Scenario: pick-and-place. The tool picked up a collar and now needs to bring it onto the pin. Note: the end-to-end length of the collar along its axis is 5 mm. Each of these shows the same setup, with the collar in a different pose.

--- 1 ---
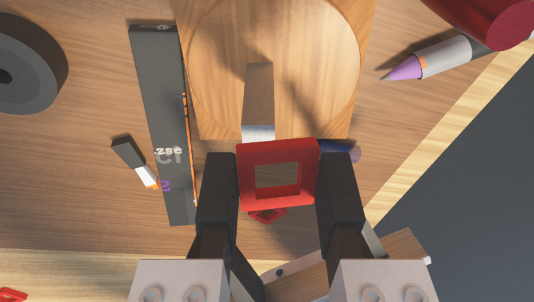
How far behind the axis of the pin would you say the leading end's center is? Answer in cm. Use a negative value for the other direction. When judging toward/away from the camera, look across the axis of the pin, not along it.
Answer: -0.67
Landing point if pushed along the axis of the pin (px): (274, 123)
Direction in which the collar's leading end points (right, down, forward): [-0.14, -0.61, 0.78]

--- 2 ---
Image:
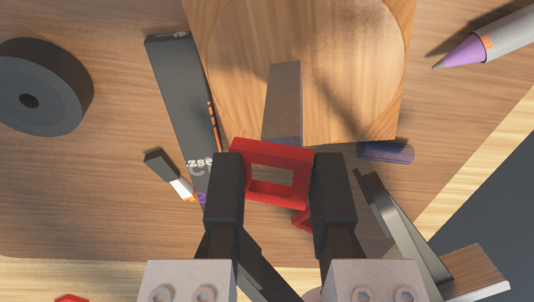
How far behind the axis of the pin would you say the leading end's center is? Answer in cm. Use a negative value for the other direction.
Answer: 0.06
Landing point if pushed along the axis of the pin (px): (274, 152)
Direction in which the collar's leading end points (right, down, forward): [0.23, -0.70, 0.67]

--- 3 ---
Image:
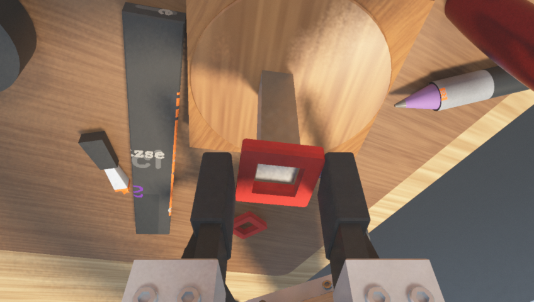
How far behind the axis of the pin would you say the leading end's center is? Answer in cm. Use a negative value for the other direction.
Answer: 0.00
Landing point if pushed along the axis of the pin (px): (277, 168)
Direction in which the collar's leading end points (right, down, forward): [0.00, -0.72, 0.70]

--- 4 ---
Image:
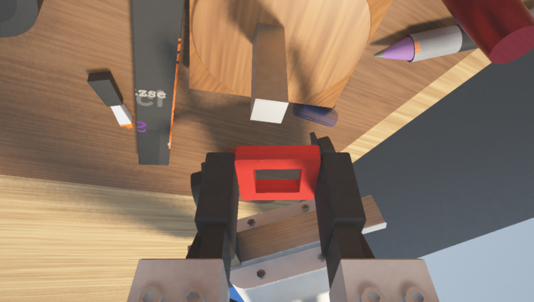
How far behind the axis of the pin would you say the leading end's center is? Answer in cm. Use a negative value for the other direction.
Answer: -0.81
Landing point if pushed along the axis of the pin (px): (275, 96)
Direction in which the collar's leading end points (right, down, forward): [0.00, -0.81, 0.59]
